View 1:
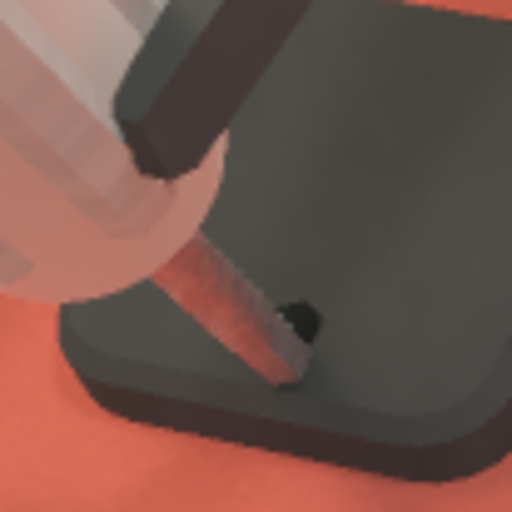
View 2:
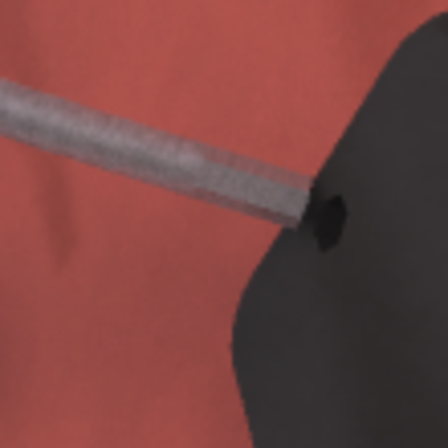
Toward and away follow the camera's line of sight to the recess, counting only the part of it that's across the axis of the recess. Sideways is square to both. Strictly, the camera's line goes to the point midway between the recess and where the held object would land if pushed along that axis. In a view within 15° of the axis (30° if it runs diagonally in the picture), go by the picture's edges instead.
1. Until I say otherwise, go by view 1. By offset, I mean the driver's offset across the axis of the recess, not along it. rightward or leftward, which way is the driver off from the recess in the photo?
leftward

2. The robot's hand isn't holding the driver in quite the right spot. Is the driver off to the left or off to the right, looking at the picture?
It's off to the left.

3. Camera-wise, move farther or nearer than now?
Farther

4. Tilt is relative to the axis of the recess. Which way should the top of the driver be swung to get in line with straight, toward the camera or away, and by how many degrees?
Away from the camera, 20°

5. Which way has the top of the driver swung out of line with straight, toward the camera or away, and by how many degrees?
Toward the camera, 20°

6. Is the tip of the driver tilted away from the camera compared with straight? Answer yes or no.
yes
